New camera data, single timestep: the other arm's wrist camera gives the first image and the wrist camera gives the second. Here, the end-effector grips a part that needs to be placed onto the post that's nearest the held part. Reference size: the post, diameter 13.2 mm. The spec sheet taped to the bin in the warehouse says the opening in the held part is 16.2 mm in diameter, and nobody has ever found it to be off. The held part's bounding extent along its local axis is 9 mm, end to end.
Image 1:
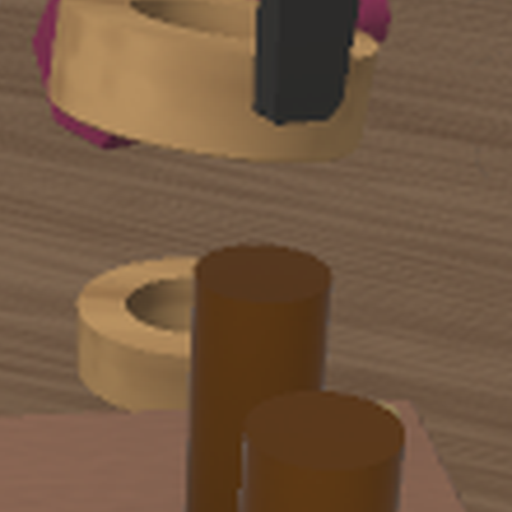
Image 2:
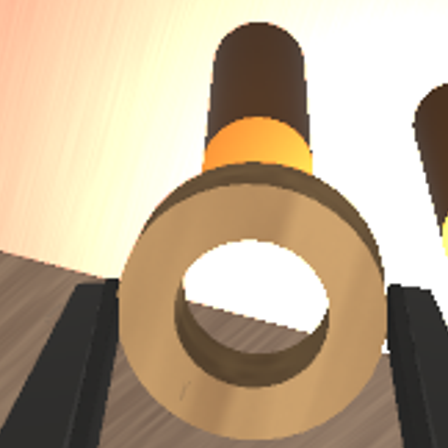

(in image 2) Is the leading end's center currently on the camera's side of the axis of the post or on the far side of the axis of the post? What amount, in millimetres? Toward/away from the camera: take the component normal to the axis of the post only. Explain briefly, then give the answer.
Image 2: leading end at [257, 285], post at [257, 168]
Image 1: leading end at [205, 118], post at [263, 272]
Let g be the gap along the axis, d the offset away from image 2's camera, and s the offset to the right in image 2
s ≈ 0.1 mm
In image 2 it looks 12.7 mm out along the axis: 0.41 g + 0.91 d = 12.7
In image 1 it looks 13.4 mm out along the axis: 0.91 g - 0.19 d - 0.37 s = 13.4
Solving: g = 16.2 mm, d = 6.7 mm
Answer: 6.7 mm to the far side
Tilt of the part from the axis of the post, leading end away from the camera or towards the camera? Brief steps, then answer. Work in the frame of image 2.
If it were straight, the part would be seen about 29° from end-on
It's seen about 21° from end-on
Its back end leans 29 - 21 = 8° towards the camera, so its leading end points away from the camera
Answer: away
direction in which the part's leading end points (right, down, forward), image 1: [-0.18, 0.93, 0.33]
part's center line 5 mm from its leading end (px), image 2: [254, 301]
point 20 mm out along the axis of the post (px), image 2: [256, 247]
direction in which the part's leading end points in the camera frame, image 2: [0.06, -0.27, 0.96]
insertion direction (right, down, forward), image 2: [0.00, -0.41, 0.91]
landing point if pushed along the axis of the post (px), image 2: [258, 219]
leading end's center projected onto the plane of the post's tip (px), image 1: [199, 283]
